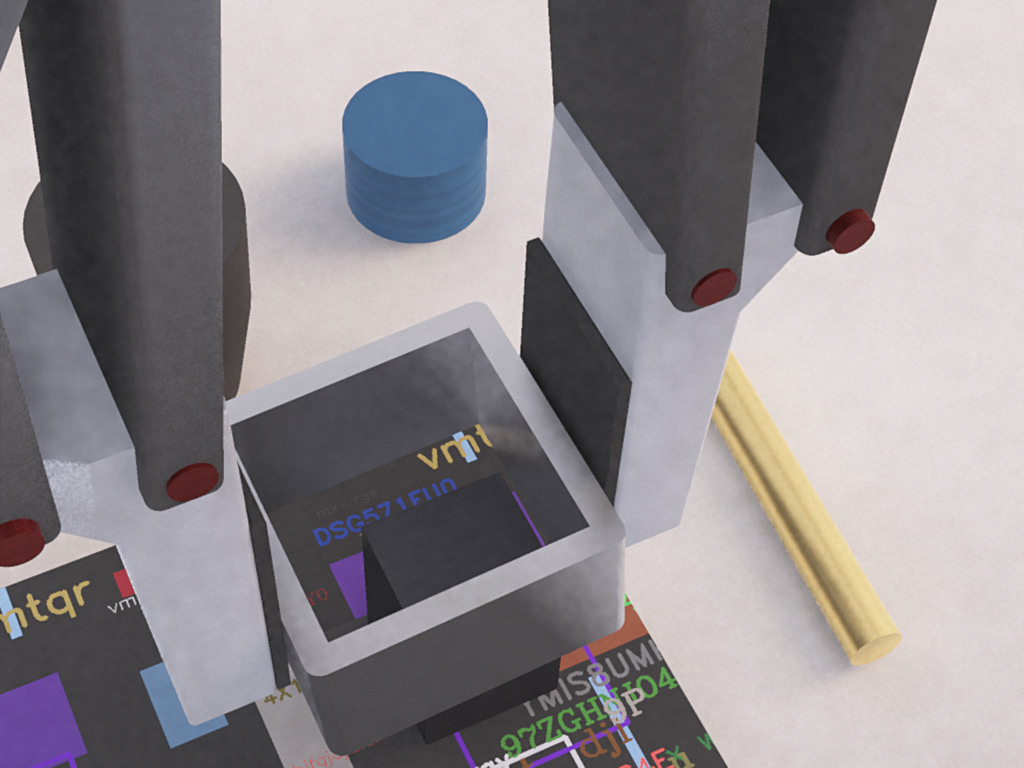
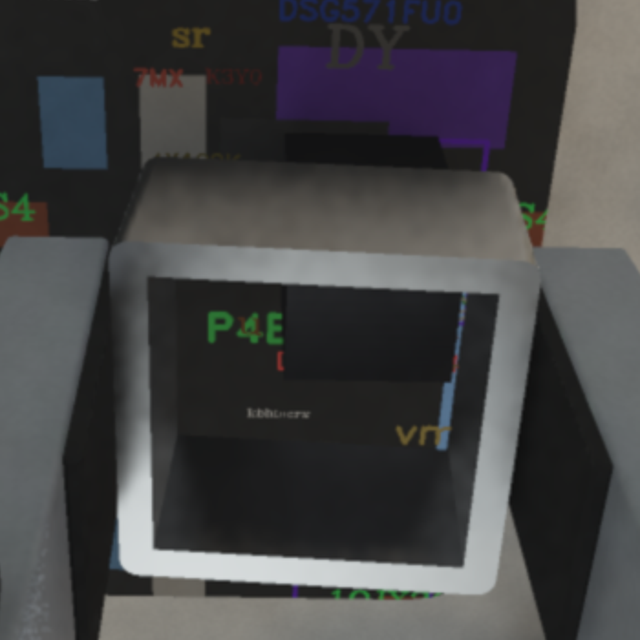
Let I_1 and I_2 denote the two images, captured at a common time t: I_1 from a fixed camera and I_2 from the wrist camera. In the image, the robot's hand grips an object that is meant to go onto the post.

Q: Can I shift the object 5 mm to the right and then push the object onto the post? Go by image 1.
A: No. Swing the object's rear end 4° to the right, pivoting on its leading end. Then make that move, and push it straight on.
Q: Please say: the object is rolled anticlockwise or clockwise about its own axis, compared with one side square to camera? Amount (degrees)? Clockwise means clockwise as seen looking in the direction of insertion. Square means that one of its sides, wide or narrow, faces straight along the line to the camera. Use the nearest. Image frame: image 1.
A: Anticlockwise, 16°
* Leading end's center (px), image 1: [418, 566]
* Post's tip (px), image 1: [463, 559]
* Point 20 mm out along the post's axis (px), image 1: [465, 466]
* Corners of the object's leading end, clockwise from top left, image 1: [218, 509], [491, 395], [630, 626], [334, 762]
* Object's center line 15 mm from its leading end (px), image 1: [406, 496]
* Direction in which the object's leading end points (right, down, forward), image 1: [0.04, 0.58, 0.81]
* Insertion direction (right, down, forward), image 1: [-0.03, 0.58, 0.81]
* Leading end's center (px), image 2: [318, 324]
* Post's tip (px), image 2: [373, 309]
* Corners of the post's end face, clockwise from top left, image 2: [289, 230], [470, 234], [451, 382], [283, 379]
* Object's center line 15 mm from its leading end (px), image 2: [315, 404]
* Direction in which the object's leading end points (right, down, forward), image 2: [0.06, -0.47, 0.88]
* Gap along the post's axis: 3 mm
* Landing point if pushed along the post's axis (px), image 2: [317, 309]
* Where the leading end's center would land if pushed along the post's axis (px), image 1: [418, 579]
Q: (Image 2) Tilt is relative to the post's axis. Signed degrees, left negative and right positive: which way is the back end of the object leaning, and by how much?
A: -3°
